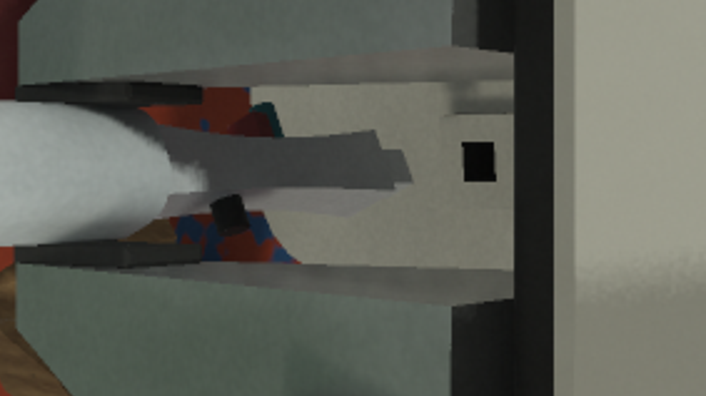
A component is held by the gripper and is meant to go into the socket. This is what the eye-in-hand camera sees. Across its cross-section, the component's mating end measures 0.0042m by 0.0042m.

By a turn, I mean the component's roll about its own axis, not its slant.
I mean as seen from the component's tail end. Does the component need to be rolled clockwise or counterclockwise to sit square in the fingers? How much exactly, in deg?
Clockwise, 24°
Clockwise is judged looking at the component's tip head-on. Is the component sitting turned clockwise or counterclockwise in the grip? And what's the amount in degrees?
Clockwise, 24°
